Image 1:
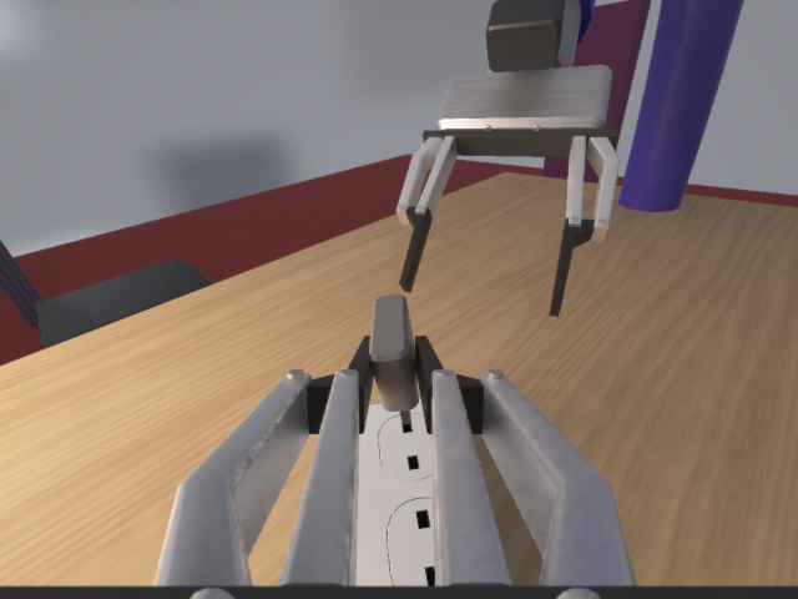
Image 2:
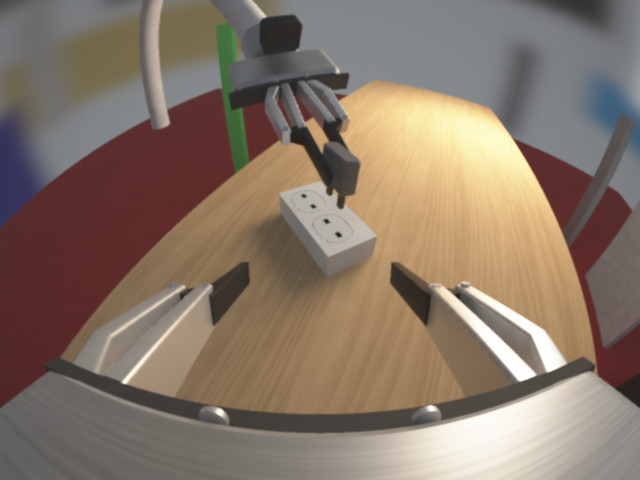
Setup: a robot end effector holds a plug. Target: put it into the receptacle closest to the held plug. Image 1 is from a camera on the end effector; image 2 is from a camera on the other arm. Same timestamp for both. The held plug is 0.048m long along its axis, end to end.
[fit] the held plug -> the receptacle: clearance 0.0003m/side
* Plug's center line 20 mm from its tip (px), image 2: (337, 181)
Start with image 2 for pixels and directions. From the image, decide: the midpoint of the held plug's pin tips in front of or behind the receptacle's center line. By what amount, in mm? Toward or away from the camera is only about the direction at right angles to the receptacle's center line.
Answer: 0 mm
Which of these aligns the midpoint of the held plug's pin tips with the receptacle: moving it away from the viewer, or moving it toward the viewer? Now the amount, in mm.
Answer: 0 mm
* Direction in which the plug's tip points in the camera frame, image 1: [0.17, 0.82, 0.55]
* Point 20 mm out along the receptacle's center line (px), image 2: (333, 211)
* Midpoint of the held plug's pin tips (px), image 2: (334, 200)
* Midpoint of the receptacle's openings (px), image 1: (410, 443)
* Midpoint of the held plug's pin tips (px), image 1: (406, 400)
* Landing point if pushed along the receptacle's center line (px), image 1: (410, 443)
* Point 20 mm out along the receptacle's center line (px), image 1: (407, 418)
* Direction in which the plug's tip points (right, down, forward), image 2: [-0.09, 0.75, 0.66]
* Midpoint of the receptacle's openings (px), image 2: (332, 227)
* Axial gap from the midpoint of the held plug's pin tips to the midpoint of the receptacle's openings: 32 mm
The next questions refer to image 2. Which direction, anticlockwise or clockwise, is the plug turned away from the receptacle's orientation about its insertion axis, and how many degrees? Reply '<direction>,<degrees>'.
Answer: clockwise,6.5
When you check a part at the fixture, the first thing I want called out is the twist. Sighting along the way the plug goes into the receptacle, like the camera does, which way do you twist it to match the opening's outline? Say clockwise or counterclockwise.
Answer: counterclockwise
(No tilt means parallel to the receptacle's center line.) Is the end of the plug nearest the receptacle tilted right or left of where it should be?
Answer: left
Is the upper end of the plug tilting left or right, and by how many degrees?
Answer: Right, 4.2 degrees
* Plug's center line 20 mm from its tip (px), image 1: (399, 370)
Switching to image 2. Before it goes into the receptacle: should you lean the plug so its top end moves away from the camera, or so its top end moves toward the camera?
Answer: toward
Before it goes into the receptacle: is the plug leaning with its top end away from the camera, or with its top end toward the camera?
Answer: away
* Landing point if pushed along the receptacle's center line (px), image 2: (332, 227)
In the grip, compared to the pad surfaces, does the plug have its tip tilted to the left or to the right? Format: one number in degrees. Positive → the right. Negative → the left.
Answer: -9.7
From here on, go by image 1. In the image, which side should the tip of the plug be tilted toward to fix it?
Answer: Left
